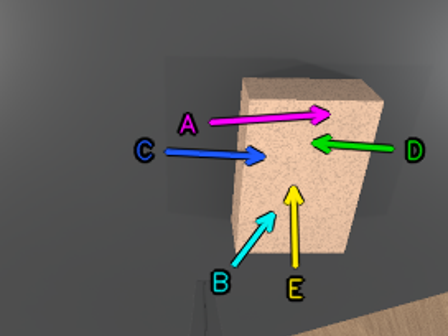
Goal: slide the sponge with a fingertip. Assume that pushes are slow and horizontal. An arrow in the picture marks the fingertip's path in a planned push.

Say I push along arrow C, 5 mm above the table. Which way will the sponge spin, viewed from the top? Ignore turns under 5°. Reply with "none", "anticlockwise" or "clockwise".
none
